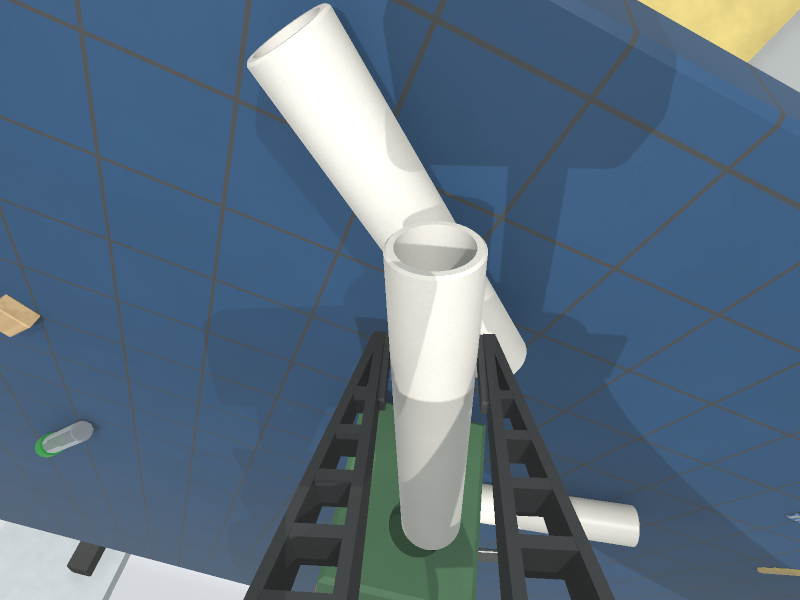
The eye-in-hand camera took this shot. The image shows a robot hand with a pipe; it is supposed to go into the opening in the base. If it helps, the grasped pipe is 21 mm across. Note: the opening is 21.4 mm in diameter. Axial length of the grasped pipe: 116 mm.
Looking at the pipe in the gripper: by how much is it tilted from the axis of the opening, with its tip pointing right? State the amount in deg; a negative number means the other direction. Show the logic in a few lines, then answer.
Tip at [430, 519]
50 mm back along its center line: [432, 438]
If it were straight, that would be at [467, 469]
The difference has a component of 32.0 px left
At about 3.46 px/mm, that's 32.0 / 3.46 = 9.2 mm
Its back end leans asin(9.2 / 50) = 11° that way, so its tip points right
Answer: 11
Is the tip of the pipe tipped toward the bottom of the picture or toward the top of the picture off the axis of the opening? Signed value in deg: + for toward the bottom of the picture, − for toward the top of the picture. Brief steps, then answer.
Tip at [430, 519]
50 mm back along its center line: [432, 438]
If it were straight, that would be at [467, 469]
The difference has a component of 31.4 px toward the top of the picture
At about 3.46 px/mm, that's 31.4 / 3.46 = 9.1 mm
Its back end leans asin(9.1 / 50) = 10° that way, so its tip points toward the bottom of the picture
Answer: 10
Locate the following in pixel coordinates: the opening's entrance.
[417, 525]
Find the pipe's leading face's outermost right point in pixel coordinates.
[459, 518]
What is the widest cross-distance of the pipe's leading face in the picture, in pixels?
60
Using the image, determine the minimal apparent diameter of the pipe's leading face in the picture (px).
57
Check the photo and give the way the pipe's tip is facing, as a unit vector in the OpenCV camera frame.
[0.03, 0.76, 0.64]
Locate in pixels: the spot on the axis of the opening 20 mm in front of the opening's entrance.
[427, 510]
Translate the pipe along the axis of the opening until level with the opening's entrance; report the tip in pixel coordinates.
[424, 527]
